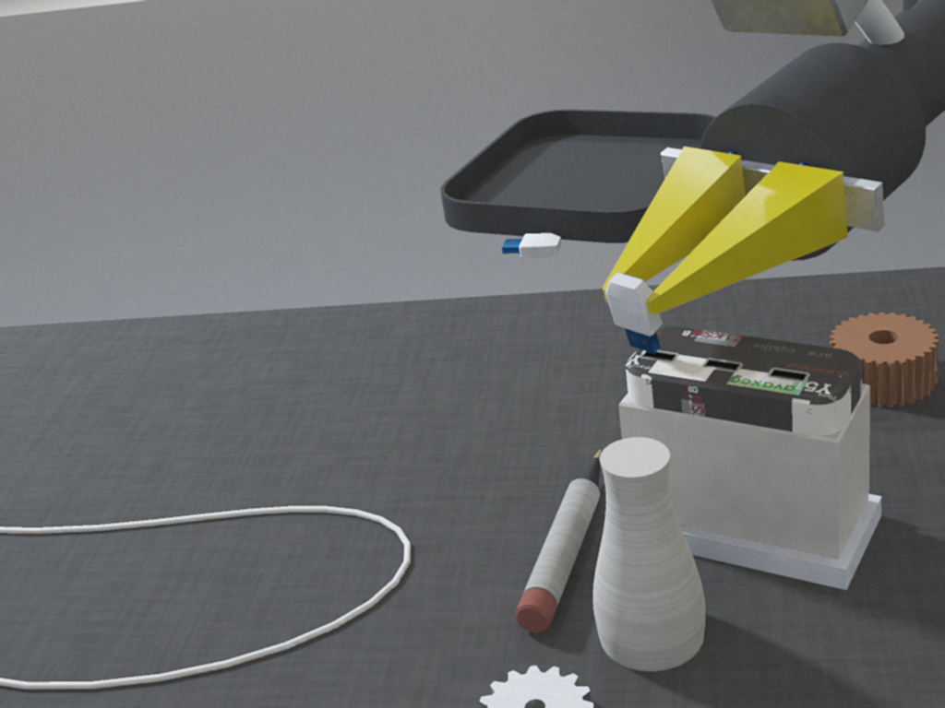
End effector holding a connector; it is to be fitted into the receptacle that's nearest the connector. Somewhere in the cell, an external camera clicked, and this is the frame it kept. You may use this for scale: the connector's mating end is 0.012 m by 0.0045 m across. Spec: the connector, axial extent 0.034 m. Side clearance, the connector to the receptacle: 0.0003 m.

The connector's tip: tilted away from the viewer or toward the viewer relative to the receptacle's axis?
away

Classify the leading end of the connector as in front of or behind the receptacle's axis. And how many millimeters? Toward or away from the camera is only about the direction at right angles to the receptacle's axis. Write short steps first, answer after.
Tip at (645, 346), receptacle at (659, 355)
Gap along the axis ≈ 2.9 mm
Pushed straight in, it lands at (646, 353)
Its miss has a component of 3.4 px away from the viewer
Scale that way ≈ 1.28 px/mm
Offset = 3.4 / 1.28 = 2.7 mm
=> 2.7 mm behind

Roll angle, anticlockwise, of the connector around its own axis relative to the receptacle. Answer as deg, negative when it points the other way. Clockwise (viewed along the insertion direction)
-14

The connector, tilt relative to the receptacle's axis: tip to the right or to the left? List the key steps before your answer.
Tip at (645, 346)
30 mm back along its center line: (628, 289)
If it were straight, that would be at (639, 278)
The difference has a component of 11.9 px to the left
At about 2.67 px/mm, that's 11.9 / 2.67 = 4.5 mm
Its back end leans asin(4.5 / 30) = 9° that way, so its tip points to the right
=> right
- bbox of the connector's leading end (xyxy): [629, 339, 661, 354]
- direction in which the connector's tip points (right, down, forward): [0.30, 0.72, 0.63]
